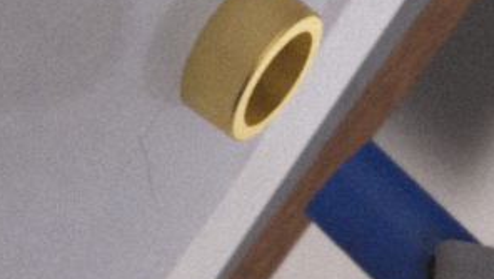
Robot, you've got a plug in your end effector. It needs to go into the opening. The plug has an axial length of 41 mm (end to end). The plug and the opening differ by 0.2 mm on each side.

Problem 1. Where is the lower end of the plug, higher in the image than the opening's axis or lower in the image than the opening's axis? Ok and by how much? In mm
lower, 5.0 mm
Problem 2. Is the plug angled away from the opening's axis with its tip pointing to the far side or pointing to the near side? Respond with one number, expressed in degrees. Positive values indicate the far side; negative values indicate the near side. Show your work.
If it were straight, the plug would be seen about 80° from end-on
It's seen about 84° from end-on
Its tail end leans 84 - 80 = 4° to the far side, so its tip points to the near side
So: -4
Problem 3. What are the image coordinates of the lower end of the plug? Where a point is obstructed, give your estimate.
[338, 177]
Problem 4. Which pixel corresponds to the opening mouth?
[278, 80]
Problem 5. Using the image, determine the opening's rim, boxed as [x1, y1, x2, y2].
[243, 31, 312, 126]
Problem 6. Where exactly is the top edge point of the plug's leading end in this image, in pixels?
[373, 140]
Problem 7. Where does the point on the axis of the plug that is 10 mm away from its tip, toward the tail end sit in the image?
[400, 237]
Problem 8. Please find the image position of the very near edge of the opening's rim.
[265, 67]
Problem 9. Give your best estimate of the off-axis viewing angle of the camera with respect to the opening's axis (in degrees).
74°
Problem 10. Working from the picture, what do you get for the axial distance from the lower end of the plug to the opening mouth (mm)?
12.0 mm
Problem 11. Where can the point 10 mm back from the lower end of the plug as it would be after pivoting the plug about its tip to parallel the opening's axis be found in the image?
[408, 228]
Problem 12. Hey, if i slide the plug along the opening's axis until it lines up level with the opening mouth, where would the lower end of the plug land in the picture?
[253, 114]
